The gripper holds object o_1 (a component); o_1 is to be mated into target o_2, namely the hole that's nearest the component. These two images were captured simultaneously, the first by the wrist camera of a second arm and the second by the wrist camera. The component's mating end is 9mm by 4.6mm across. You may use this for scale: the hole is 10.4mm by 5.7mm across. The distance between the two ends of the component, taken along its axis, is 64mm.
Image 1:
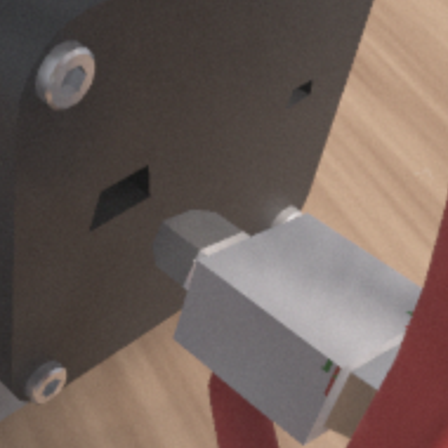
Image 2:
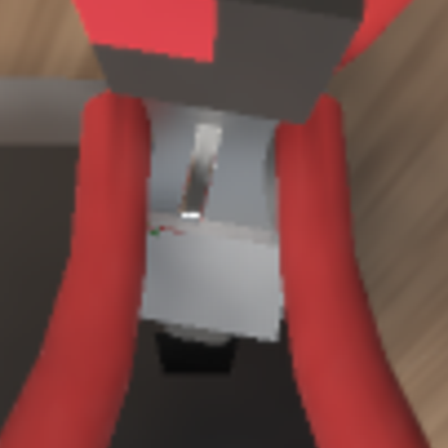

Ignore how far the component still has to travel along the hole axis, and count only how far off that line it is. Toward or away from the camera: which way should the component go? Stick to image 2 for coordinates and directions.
Away from the camera
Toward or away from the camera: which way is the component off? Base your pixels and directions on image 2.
Toward the camera
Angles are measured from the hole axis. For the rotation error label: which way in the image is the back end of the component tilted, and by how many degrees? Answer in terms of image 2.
Right, 2°
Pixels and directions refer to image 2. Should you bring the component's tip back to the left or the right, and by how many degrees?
The right, 2°
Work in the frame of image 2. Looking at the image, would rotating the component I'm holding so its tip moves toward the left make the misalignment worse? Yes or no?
Yes
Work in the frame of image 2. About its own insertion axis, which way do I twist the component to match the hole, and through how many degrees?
Counterclockwise, through 10 degrees.
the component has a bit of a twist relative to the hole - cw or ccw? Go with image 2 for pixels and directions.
cw
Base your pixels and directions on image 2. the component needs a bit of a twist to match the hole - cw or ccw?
ccw
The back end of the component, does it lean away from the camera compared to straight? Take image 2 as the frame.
No
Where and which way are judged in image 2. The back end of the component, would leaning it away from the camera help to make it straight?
Yes
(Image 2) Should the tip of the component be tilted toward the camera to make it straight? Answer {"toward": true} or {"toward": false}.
{"toward": true}
